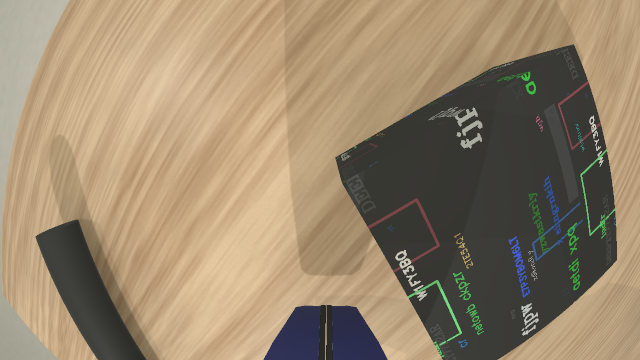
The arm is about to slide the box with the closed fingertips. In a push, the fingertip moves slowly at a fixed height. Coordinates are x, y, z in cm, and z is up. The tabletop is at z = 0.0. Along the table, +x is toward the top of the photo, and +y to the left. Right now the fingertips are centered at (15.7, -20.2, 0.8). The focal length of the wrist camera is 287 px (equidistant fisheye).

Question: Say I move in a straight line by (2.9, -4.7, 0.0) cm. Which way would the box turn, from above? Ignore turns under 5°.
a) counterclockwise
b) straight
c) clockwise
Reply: a
